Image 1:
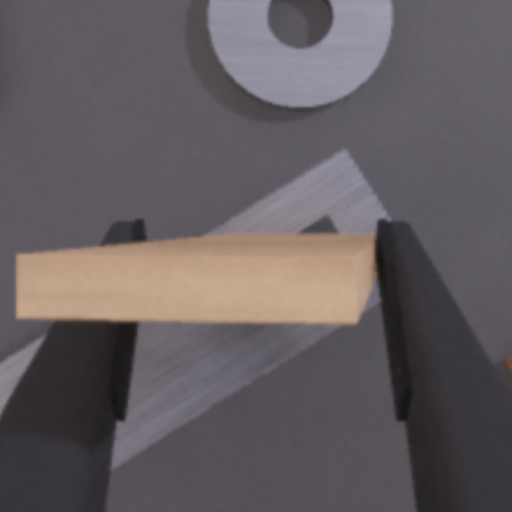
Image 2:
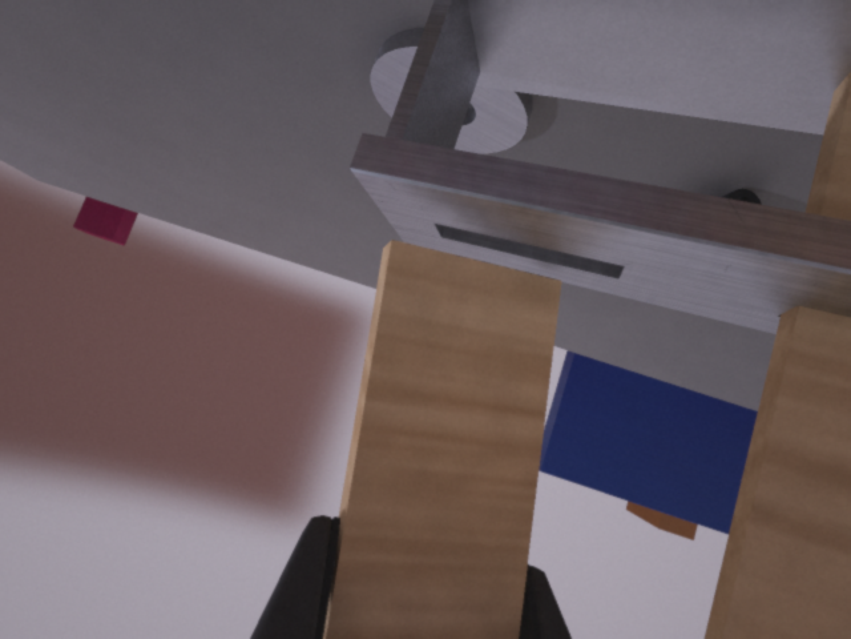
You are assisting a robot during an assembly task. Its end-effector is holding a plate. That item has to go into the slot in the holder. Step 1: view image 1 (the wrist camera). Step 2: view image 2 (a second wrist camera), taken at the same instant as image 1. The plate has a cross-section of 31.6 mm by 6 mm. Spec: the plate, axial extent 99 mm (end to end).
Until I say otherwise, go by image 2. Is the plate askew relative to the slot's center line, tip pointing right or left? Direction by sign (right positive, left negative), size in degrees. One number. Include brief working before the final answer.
Tip at x=474, y=264
50 mm back along its center line: x=431, y=561
If it were straight, that would be at x=382, y=550
The difference has a component of 51.0 px right
At about 6.19 px/mm, that's 51.0 / 6.19 = 8.2 mm
Its tail end leans asin(8.2 / 50) = 9° that way, so its tip points left
Final answer: -9
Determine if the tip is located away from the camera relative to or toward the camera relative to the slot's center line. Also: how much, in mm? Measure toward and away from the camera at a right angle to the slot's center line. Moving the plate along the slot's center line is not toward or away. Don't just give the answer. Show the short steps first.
Tip at x=474, y=264, slot at x=524, y=250
Gap along the axis ≈ 4.5 mm
Pushed straight in, it lands at x=482, y=240
Its miss has a component of 2.6 px away from the camera
Scale that way ≈ 1.9 px/mm
Offset = 2.6 / 1.9 = 1.4 mm
Final answer: Away, 1.4 mm
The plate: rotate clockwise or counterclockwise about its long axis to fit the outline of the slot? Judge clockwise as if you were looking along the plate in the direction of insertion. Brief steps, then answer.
Across its tip, its midline runs from x=387, y=243 to x=552, y=282
Matched to the slot, that would run from x=389, y=257 to x=567, y=271
So it's rolled about 32° clockwise
Final answer: Counterclockwise
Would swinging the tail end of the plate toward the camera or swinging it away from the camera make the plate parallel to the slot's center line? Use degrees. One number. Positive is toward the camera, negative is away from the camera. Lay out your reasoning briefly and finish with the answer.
If it were straight, the plate would be seen about 74° from end-on
It's seen about 75° from end-on
Its tail end leans 75 - 74 = 1° away from the camera, so its tip points toward the camera
Final answer: 1
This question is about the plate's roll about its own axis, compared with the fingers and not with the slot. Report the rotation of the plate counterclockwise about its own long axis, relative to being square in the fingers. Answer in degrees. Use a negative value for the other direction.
0
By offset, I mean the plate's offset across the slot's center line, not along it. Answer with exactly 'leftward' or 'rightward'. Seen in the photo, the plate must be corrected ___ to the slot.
rightward
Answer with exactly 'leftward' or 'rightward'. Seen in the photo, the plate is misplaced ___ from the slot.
leftward
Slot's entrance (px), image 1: x=270, y=268
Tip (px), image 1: x=303, y=249
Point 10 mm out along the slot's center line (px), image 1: x=271, y=269
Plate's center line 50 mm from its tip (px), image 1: x=264, y=261
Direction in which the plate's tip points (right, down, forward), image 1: [0.16, -0.01, 0.99]
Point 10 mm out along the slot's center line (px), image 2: x=507, y=305
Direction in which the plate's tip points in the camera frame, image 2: [0.15, -0.98, 0.12]
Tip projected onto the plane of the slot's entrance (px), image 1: x=302, y=249
